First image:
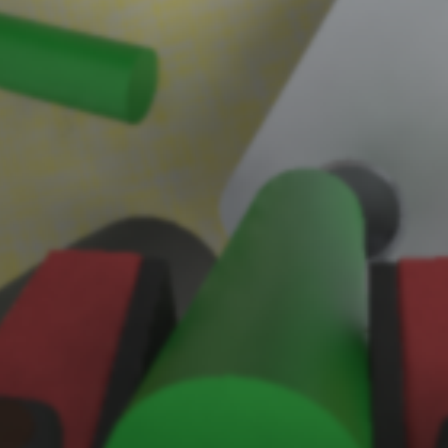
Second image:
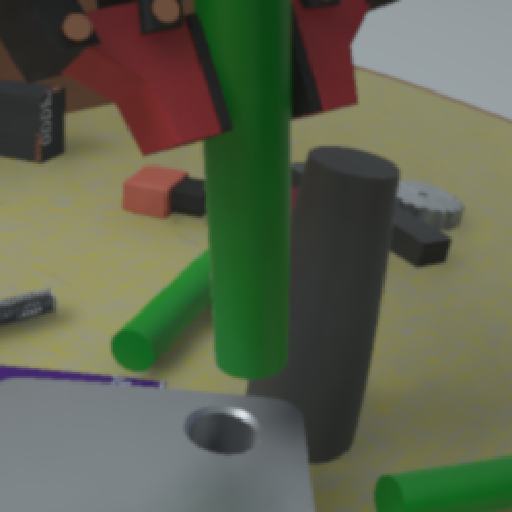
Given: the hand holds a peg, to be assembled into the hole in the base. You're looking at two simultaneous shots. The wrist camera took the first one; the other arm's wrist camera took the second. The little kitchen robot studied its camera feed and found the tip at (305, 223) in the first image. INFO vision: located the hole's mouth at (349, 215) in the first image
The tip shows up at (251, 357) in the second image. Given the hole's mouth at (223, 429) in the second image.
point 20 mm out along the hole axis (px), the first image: (325, 241)
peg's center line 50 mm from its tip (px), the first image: (278, 330)
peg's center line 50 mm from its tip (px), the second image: (246, 150)
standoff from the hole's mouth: 22.5 mm
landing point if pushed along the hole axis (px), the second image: (238, 434)
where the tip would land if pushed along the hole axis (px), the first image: (335, 197)
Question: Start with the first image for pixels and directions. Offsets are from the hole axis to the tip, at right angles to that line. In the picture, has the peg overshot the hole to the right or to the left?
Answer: It has overshot to the left.
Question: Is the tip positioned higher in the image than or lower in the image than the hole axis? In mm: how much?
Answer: higher, 3.1 mm
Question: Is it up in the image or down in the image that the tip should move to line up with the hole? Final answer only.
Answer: down
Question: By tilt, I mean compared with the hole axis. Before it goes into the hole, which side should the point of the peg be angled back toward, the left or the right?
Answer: It should be angled back toward the right.
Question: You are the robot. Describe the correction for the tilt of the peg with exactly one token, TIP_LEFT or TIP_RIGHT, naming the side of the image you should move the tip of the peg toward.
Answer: TIP_RIGHT
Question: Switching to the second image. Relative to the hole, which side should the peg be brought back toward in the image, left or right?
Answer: Left
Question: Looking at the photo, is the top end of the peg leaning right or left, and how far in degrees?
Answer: Left, 8°
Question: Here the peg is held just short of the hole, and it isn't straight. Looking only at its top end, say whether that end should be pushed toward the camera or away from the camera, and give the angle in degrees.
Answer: Away from the camera, 6°
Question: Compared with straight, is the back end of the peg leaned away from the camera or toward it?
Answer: Toward the camera
